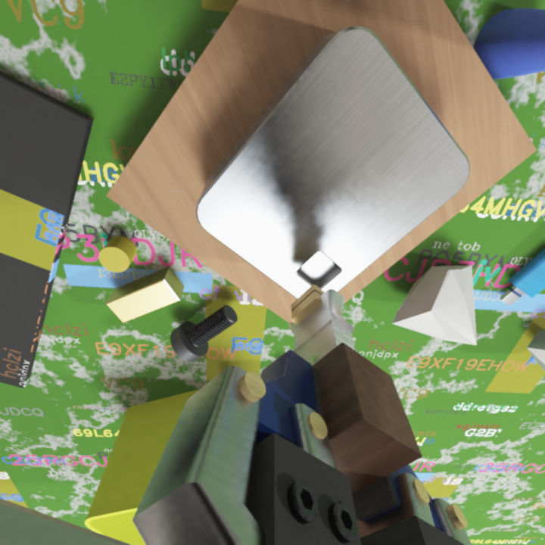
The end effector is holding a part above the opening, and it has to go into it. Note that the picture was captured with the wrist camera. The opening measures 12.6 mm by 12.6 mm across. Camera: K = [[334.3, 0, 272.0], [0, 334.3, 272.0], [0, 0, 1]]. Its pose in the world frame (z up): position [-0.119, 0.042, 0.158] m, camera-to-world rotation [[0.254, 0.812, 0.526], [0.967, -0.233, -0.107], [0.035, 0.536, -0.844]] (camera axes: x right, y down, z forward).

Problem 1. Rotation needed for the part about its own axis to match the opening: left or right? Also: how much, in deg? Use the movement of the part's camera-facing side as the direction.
Right, 2°
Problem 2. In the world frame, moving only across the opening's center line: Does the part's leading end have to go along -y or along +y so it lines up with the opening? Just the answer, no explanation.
+y
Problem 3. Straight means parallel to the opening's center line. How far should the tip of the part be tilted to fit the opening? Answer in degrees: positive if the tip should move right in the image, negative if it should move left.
-2°
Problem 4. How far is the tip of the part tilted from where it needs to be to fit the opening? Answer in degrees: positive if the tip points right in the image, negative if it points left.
+2°
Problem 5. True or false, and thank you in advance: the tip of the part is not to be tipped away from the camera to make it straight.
True
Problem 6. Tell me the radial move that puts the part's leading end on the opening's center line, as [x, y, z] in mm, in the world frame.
[-3.1, 4.6, 0.0]
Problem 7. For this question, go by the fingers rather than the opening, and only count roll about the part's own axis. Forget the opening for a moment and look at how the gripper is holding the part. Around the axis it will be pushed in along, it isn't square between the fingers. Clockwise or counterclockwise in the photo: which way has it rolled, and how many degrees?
counterclockwise, 3 degrees
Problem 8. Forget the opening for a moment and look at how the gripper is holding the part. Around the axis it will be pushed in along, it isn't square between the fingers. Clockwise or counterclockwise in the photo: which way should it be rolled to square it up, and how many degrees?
clockwise, 3 degrees
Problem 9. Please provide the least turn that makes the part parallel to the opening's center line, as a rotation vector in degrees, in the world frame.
[-2, 2, 0]
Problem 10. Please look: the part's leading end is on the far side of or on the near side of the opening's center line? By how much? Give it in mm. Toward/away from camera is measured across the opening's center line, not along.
Far side, 3.1 mm
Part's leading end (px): [314, 303]
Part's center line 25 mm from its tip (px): [322, 353]
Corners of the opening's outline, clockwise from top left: [295, 272], [319, 251], [342, 270], [318, 290]
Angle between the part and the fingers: 0°
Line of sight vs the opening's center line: 34°
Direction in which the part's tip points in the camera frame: [0.00, -0.51, 0.86]
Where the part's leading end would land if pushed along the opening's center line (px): [308, 280]
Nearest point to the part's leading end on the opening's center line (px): [325, 293]
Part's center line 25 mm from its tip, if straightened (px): [326, 355]
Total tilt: 3°
